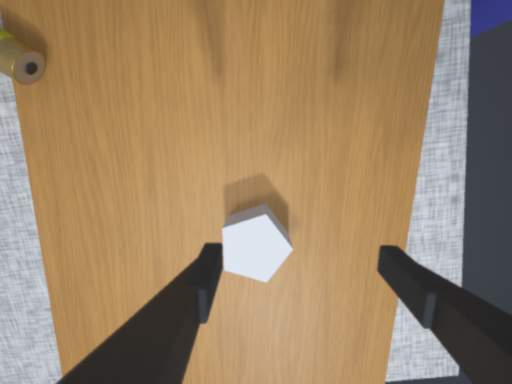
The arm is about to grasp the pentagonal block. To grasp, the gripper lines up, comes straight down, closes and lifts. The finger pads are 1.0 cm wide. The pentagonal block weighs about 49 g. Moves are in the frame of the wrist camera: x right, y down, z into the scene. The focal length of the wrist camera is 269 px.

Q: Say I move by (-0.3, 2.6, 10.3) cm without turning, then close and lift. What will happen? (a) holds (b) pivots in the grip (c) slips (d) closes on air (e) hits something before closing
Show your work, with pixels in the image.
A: Open fingertips: (233, 257) and (317, 258)
Their height above the table: 0.7 cm
Way in: a finger hits the pentagonal block at (224, 262).
Answer: e

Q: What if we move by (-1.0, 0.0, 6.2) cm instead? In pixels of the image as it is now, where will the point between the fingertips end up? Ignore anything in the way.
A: (270, 234)

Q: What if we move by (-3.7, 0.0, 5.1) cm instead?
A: (229, 237)

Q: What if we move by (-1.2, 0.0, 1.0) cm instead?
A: (270, 252)

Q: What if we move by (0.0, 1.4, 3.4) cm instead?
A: (290, 267)

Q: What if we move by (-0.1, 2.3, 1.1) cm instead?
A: (293, 299)

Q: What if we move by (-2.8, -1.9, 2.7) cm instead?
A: (240, 210)

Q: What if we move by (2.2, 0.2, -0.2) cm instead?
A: (351, 262)
